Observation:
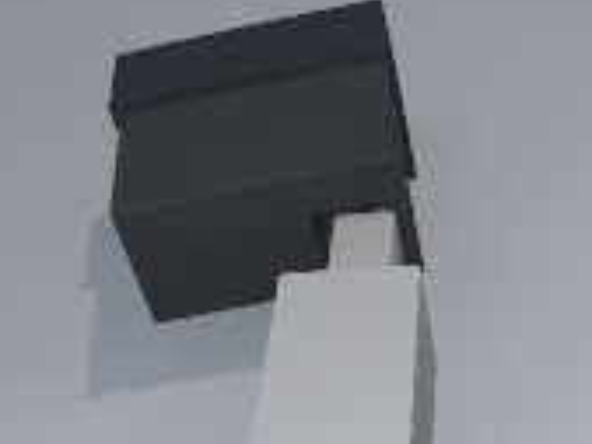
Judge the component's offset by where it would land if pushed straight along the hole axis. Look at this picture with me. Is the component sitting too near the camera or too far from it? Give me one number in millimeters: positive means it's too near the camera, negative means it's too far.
+1 mm
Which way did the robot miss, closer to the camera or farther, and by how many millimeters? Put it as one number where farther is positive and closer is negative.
-1 mm
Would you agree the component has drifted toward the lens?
Yes
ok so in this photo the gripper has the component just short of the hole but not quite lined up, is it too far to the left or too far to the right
too far to the right
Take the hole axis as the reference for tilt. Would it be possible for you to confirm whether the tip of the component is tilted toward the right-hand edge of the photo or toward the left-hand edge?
It is tilted toward the right-hand edge.
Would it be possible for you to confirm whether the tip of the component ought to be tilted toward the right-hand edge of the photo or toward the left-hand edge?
It ought to be tilted toward the left-hand edge.
